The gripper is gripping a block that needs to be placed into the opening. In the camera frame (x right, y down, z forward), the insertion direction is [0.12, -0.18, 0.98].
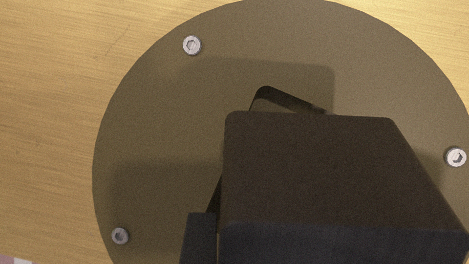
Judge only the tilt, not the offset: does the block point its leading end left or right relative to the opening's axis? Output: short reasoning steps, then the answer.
Leading end at x=297, y=203
10 mm back along its center line: x=302, y=231
If it were straight, that would be at x=298, y=219
The difference has a component of 4.1 px right
At about 4.3 px/mm, that's 4.1 / 4.3 = 1.0 mm
Its rear end leans asin(1.0 / 10) = 6° that way, so its leading end points left
So: left
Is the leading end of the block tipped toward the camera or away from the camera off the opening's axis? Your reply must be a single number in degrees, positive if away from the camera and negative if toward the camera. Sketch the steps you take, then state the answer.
If it were straight, the block would be seen about 20° from end-on
It's seen about 41° from end-on
Its rear end leans 41 - 20 = 21° away from the camera, so its leading end points toward the camera
So: -21
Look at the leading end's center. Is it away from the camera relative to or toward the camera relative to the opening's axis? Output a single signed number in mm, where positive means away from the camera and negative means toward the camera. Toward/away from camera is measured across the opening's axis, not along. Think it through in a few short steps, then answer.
Leading end at x=297, y=203, opening at x=284, y=180
Gap along the axis ≈ 31.6 mm
Pushed straight in, it lands at x=295, y=170
Its miss has a component of 10.8 px toward the camera
Scale that way ≈ 2.9 px/mm
Offset = 10.8 / 2.9 = 3.7 mm
So: -3.7
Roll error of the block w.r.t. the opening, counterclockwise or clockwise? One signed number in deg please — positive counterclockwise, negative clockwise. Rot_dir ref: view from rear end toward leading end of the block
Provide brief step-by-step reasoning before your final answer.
Across its leading end, its midline runs from x=221, y=200 to x=372, y=207
Matched to the opening, that would run from x=226, y=181 to x=364, y=224
So it's rolled about 18° counterclockwise
So: 18
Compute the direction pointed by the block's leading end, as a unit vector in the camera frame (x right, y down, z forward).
[0.01, -0.51, 0.86]
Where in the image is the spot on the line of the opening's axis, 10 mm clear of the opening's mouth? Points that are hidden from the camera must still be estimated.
x=284, y=190
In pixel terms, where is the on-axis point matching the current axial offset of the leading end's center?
x=284, y=217
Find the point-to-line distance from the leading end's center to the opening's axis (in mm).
5.1 mm
